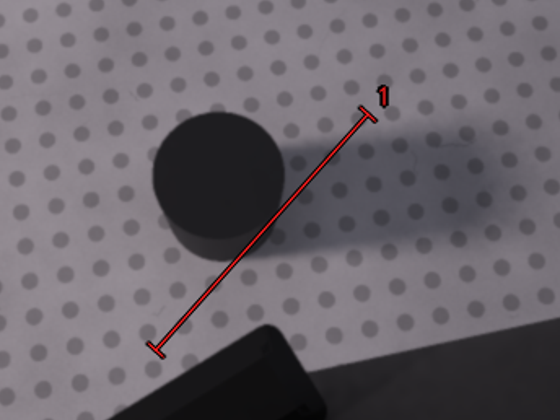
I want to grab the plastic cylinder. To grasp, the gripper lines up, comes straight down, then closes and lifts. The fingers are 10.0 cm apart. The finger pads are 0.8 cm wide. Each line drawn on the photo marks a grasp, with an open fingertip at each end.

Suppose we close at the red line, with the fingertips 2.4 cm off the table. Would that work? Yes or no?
No
